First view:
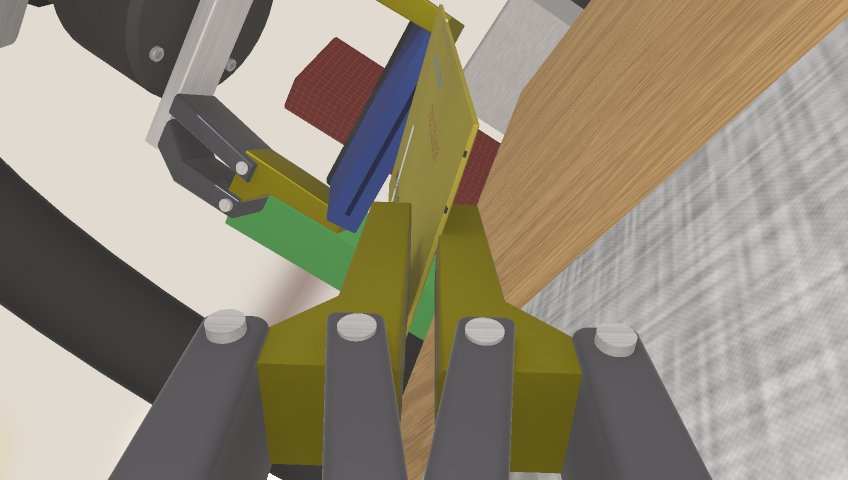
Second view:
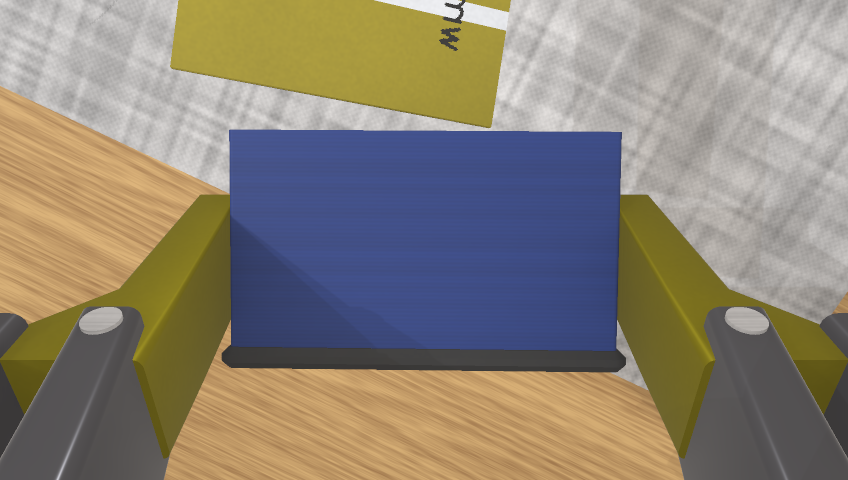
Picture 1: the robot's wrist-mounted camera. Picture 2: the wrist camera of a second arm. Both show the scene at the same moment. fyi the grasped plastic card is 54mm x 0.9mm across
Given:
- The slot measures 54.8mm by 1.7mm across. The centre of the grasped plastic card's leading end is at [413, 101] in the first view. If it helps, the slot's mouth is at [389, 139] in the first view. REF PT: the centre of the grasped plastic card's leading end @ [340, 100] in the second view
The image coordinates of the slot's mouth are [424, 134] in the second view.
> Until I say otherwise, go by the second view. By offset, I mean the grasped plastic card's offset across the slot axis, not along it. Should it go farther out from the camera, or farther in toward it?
Farther in toward the camera, 1.1 mm.
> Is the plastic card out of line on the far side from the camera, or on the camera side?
On the far side from the camera, 1.1 mm.
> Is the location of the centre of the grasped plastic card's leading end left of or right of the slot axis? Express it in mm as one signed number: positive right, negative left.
-14.2
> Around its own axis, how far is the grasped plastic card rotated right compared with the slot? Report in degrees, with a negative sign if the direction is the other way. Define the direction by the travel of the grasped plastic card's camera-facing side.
15
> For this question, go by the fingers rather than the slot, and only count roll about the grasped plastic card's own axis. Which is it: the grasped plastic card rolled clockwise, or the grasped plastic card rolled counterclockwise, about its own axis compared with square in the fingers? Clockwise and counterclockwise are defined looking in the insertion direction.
Clockwise
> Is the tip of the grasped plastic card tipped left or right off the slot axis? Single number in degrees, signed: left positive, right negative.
8
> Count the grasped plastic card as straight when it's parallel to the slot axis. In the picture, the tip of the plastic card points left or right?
left
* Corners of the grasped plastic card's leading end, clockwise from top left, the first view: [438, 9], [441, 10], [393, 180], [390, 180]
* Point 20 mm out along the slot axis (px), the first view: [392, 159]
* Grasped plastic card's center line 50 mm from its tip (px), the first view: [418, 179]
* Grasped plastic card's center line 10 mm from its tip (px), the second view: [348, 40]
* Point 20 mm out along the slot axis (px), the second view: [425, 13]
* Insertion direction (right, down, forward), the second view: [-0.01, 1.00, 0.06]
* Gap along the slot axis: 5.6 mm
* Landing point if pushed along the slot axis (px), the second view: [340, 133]
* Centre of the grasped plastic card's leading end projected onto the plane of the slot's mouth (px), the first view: [412, 97]
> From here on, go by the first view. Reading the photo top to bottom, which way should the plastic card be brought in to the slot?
Toward the bottom
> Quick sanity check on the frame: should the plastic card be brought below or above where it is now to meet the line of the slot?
Below
